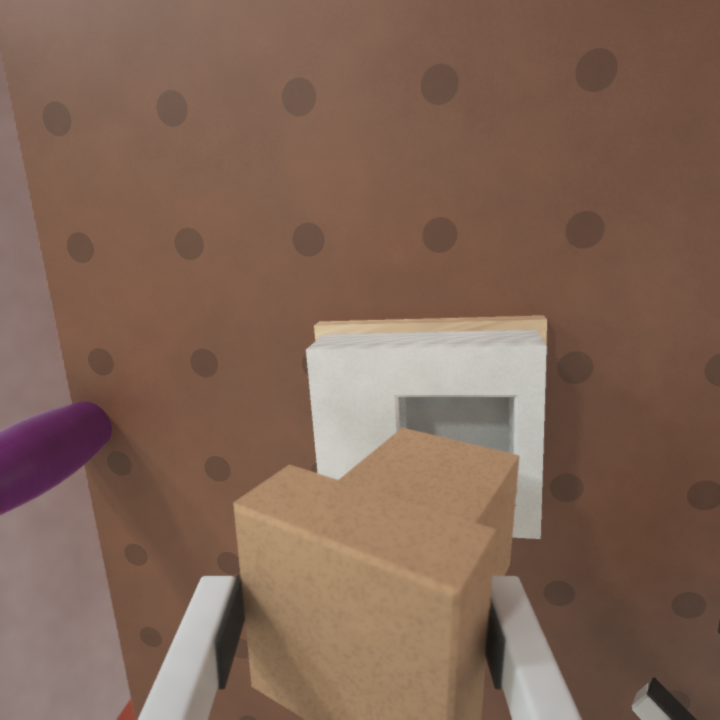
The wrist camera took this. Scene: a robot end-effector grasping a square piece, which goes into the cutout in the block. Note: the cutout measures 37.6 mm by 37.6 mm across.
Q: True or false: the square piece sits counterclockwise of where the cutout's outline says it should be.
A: False.
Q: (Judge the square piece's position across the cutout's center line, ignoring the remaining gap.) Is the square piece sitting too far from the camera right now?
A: Yes
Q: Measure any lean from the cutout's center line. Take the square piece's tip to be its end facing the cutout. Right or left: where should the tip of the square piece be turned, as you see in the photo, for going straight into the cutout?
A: left
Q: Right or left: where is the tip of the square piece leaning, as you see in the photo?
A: right
